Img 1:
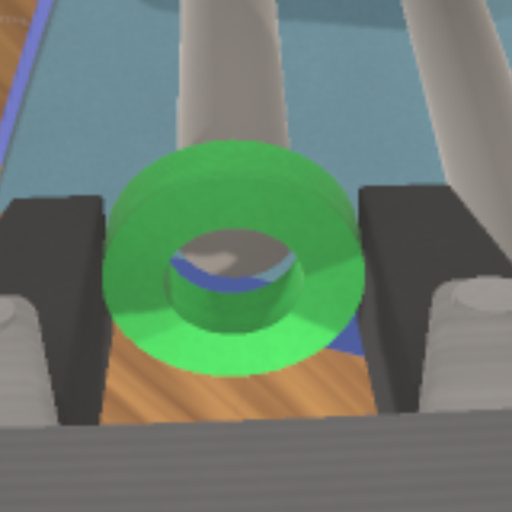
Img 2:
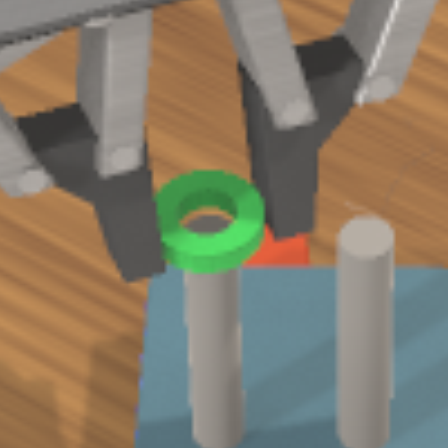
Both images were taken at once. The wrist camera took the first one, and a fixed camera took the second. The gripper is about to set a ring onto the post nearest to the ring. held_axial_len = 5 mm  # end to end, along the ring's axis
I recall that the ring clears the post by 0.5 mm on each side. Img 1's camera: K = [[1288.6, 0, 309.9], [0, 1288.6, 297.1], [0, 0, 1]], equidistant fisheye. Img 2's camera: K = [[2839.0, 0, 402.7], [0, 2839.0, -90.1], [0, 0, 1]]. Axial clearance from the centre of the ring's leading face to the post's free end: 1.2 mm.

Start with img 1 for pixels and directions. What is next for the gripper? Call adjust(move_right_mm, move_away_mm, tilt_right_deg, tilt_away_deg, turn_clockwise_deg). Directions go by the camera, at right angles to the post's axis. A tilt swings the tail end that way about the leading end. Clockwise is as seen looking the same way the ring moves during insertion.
adjust(0.3, 0.0, 0, 0, 0)
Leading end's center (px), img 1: (232, 242)
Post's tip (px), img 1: (236, 231)
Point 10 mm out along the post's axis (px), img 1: (239, 320)
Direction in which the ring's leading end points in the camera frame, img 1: [-0.07, -0.67, 0.74]
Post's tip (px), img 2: (209, 235)
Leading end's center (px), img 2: (207, 230)
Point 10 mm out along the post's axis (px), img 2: (208, 195)
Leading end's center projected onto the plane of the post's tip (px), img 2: (208, 235)
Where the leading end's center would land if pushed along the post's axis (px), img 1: (231, 231)
